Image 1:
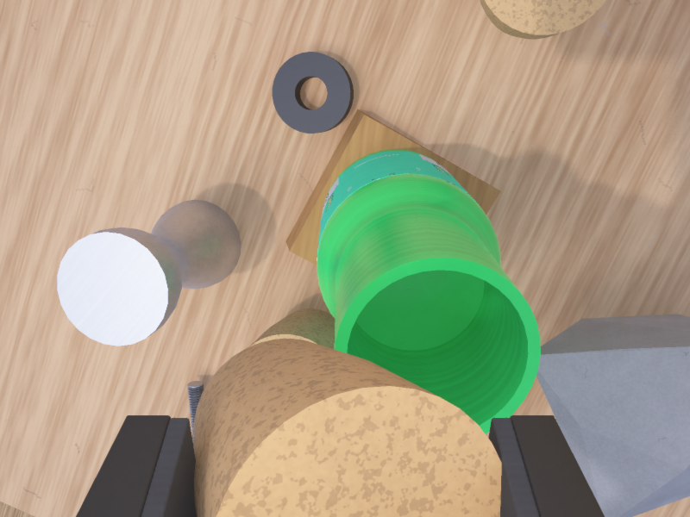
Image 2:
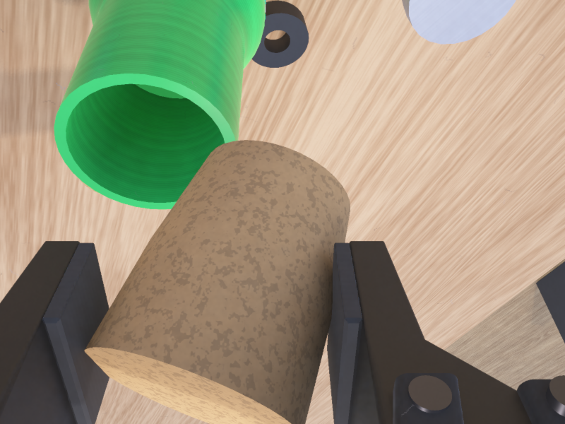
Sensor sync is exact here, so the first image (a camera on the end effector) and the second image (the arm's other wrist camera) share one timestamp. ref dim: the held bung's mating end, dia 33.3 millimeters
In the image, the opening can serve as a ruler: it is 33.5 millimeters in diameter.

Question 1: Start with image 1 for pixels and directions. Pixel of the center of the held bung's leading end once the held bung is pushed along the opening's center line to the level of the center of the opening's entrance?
[288, 378]

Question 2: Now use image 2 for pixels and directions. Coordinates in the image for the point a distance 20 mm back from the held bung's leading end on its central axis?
[238, 284]

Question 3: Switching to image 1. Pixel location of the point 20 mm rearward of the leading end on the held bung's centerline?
[317, 471]

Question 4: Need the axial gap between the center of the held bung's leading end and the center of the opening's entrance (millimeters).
17

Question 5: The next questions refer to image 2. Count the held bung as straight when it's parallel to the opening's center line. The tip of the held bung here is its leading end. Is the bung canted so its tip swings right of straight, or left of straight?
Right

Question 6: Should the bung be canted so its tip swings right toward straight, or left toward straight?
Left

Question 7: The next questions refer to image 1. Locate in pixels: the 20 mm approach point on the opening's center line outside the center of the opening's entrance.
[454, 409]

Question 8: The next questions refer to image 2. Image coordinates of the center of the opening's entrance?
[147, 149]

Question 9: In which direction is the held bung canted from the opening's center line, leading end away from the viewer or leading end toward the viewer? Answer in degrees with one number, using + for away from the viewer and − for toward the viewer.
-14

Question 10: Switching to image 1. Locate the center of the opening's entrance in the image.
[437, 356]

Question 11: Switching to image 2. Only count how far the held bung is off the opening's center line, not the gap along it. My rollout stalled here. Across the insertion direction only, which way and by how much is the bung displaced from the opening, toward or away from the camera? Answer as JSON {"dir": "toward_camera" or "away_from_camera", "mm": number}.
{"dir": "toward_camera", "mm": 9}

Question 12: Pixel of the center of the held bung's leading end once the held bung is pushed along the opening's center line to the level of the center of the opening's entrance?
[276, 133]

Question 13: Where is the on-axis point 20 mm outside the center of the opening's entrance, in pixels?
[131, 220]

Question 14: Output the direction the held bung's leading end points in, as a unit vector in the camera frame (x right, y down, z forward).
[0.32, -0.81, 0.49]

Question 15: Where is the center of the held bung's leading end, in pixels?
[276, 191]

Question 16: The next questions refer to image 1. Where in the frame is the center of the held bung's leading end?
[281, 423]

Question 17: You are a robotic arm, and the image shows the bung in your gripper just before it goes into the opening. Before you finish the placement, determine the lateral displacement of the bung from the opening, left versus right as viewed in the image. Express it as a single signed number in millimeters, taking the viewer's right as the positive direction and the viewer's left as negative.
-28 mm
